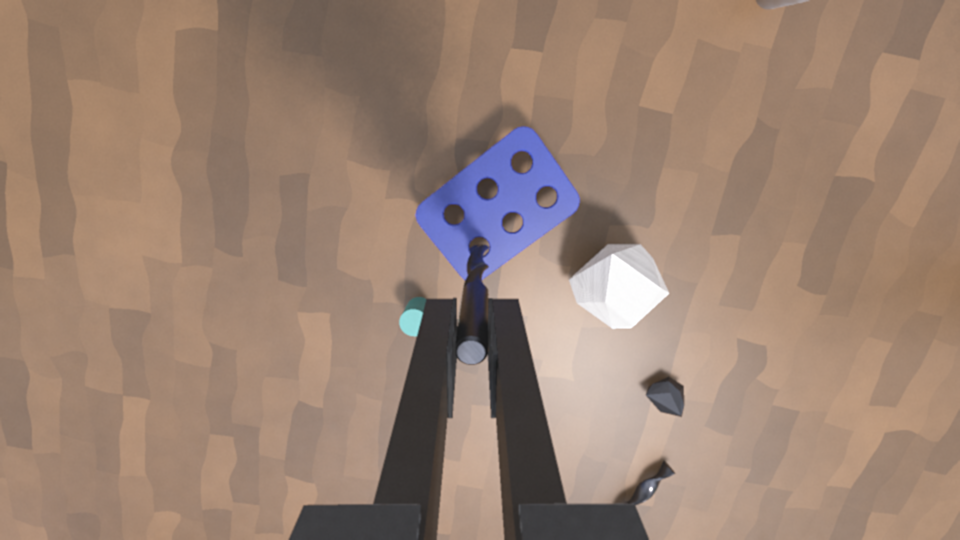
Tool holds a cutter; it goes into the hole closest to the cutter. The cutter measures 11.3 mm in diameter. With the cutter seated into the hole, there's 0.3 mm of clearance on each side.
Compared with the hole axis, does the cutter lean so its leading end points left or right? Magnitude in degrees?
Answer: 1 degree right

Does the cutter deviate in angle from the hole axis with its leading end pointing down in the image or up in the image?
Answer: up

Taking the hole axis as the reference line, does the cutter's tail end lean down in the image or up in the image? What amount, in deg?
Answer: 7 degrees down

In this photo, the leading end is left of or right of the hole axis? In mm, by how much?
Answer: 0.1 mm left
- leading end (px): (479, 248)
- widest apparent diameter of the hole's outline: 21 px
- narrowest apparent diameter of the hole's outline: 20 px
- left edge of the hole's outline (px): (468, 247)
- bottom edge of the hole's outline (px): (479, 257)
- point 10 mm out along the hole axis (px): (479, 251)
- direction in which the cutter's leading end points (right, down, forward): [0.02, -0.38, 0.92]
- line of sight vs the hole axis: 12 degrees
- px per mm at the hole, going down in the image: 1.7
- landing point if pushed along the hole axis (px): (479, 247)
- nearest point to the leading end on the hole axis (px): (479, 248)
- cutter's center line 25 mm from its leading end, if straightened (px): (478, 259)
